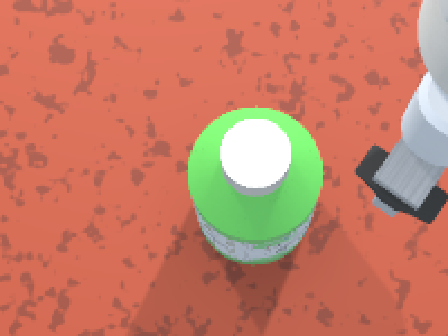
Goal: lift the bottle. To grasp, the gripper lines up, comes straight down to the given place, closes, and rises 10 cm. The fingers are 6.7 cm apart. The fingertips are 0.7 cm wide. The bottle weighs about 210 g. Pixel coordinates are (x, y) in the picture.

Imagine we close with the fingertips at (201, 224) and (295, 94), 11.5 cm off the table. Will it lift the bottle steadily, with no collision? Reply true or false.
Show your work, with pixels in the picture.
Way in: clear.
The fingers overlap it by 2.0 cm from their tips.
Width at the pads: 2.7 cm
Once gripped, the pads press on it head-on.
Weight: about 210 g
Center of mass: (254, 188), 0.3 cm horizontally from the middle of where it's gripped
The pads can hold that.
Answer: true
